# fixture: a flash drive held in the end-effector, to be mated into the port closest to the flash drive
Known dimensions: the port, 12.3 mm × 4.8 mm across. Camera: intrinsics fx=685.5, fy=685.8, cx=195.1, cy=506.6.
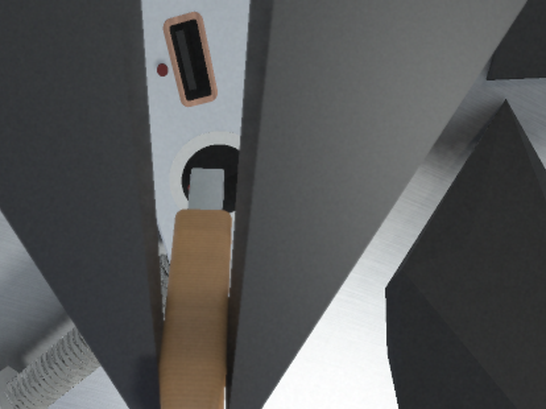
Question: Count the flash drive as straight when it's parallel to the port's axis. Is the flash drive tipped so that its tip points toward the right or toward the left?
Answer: Its tip points toward the right.
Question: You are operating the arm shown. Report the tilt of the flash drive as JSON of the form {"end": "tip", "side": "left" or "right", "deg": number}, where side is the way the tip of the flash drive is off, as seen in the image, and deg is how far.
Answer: {"end": "tip", "side": "right", "deg": 3}
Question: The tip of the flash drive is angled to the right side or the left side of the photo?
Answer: It is angled to the right side.
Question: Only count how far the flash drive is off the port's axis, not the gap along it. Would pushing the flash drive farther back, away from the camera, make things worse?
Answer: Yes
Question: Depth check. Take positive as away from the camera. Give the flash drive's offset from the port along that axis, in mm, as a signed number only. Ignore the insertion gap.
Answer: +2.7
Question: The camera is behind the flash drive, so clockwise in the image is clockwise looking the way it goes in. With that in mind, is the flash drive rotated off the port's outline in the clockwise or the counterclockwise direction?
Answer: It's rotated off in the clockwise direction.
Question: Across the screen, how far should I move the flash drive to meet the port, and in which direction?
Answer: 2.5 mm to the left
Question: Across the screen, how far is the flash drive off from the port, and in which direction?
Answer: 2.5 mm to the right
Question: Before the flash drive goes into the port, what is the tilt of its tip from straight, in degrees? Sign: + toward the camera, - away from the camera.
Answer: +4°
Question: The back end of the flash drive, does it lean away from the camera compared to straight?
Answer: Yes
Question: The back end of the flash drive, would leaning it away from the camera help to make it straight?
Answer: No
